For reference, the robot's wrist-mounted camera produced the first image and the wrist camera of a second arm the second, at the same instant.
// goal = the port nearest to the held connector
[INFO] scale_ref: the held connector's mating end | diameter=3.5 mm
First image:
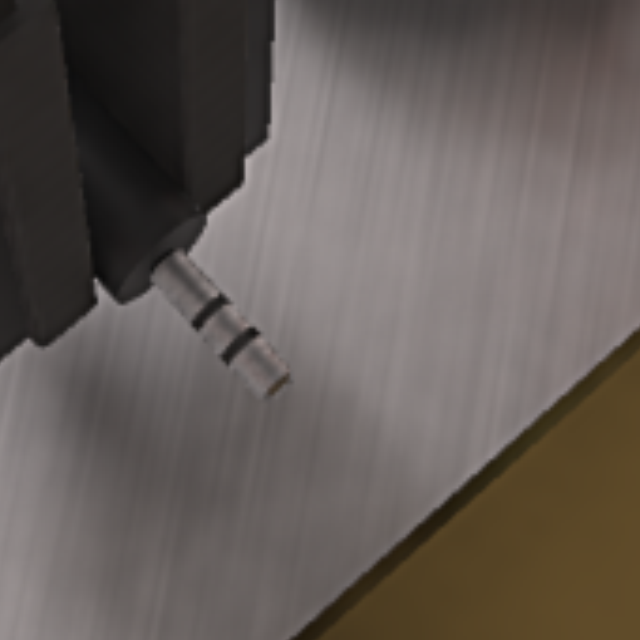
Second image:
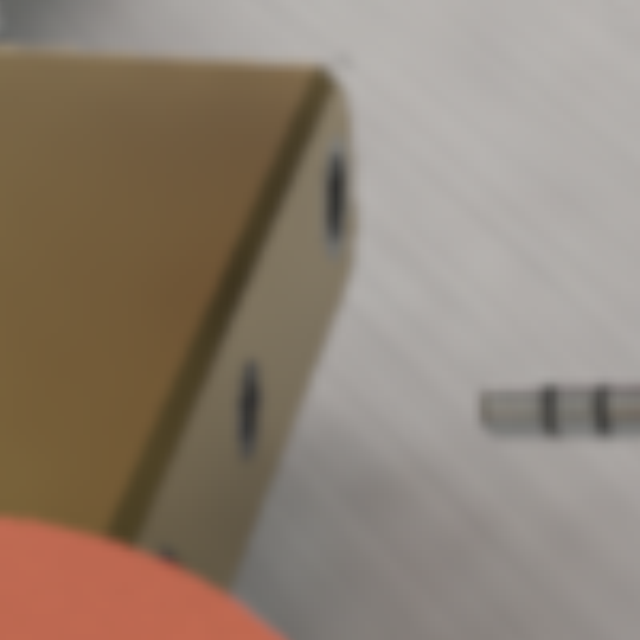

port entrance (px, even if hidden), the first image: (431, 532)
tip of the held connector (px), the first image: (281, 390)
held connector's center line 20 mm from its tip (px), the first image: (111, 205)
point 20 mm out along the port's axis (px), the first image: (255, 354)
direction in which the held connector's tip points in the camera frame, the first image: [0.67, 0.74, -0.06]
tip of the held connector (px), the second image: (484, 410)
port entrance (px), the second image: (248, 409)
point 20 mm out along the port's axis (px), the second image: (540, 435)
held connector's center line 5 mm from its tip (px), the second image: (558, 410)
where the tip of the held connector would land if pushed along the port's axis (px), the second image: (250, 390)
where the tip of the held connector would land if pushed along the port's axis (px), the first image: (424, 536)
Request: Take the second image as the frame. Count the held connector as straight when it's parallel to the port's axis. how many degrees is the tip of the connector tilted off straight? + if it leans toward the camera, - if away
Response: -3°
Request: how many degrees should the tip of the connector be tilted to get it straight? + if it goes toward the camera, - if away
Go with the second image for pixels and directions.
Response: +3°
